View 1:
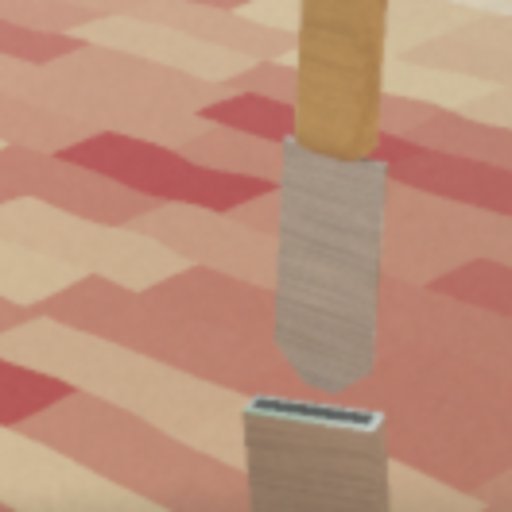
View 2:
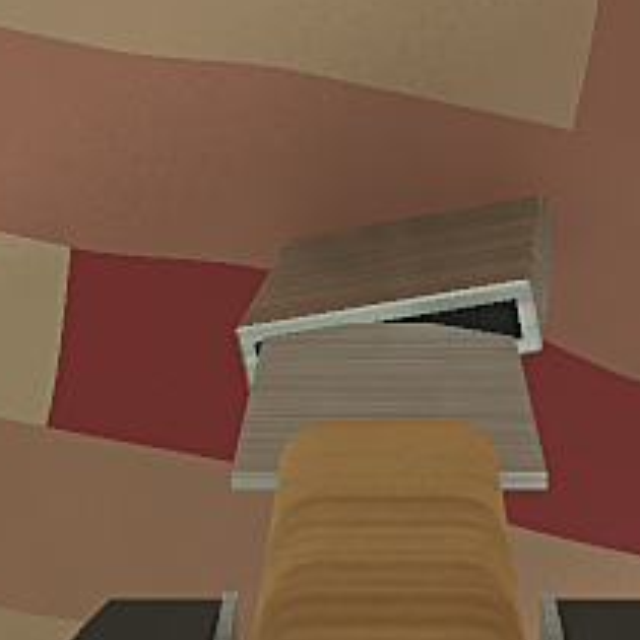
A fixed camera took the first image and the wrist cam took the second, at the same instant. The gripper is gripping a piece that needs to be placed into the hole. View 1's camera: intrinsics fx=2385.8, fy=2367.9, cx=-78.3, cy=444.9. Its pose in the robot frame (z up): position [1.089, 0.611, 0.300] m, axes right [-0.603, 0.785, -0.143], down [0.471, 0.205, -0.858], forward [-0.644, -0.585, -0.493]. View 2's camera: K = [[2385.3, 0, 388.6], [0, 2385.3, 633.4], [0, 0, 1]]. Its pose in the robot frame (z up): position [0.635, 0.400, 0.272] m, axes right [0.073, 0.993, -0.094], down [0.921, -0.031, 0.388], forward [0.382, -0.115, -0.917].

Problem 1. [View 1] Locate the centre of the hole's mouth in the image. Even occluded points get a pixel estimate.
[312, 411]

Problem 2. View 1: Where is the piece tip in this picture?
[320, 388]

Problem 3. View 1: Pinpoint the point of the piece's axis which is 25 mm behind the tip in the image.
[326, 286]

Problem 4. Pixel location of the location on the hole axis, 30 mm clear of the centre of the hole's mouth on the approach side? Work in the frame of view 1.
[303, 289]

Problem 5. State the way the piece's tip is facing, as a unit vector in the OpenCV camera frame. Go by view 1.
[0.03, 0.86, 0.51]

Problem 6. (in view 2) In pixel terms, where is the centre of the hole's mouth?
[387, 340]

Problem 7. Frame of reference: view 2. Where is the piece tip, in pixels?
[389, 326]

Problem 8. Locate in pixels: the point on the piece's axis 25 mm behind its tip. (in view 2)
[389, 385]

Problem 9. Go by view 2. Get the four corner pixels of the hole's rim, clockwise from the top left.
[253, 342], [515, 298], [523, 339], [262, 382]

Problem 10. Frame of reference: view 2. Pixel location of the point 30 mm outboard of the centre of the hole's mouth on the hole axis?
[356, 432]

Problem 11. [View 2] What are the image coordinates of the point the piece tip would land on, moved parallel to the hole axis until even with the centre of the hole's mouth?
[393, 314]

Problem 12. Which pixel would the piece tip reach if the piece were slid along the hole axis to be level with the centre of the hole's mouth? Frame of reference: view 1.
[321, 406]

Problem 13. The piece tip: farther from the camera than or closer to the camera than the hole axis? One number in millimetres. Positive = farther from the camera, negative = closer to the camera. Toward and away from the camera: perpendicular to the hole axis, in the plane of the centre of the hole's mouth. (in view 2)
-2.8

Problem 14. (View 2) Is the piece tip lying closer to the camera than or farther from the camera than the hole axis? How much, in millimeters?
2.8 mm closer

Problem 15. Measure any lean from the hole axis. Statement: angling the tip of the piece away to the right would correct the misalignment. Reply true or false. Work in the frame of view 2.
true

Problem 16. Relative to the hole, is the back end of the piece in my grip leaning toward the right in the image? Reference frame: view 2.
Yes

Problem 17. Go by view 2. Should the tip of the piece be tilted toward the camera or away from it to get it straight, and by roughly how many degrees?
Toward the camera, 5°

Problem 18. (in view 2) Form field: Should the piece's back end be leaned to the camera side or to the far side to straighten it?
The back end should be leaned 5° to the far side.

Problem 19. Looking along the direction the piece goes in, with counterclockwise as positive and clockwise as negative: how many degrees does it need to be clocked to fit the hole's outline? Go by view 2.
11°

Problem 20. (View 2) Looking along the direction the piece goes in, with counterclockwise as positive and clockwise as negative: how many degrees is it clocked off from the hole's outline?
-11°

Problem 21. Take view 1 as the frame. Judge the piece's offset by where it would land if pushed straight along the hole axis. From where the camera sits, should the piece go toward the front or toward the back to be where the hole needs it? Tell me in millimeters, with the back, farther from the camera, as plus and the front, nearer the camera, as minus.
-1.9 mm

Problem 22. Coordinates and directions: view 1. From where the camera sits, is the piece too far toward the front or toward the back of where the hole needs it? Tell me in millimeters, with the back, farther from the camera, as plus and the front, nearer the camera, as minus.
+1.9 mm

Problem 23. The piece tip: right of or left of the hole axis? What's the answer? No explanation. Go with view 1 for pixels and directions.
Right

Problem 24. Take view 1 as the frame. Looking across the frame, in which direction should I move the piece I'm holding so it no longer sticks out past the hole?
To the left.
